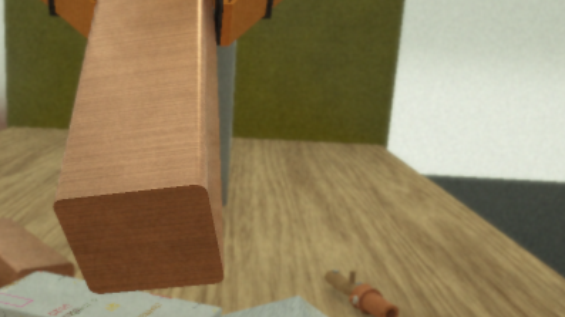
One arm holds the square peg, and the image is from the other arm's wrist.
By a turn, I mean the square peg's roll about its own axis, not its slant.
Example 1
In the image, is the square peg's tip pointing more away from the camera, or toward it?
Toward

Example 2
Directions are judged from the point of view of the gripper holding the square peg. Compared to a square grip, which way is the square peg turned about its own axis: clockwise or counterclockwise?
Clockwise
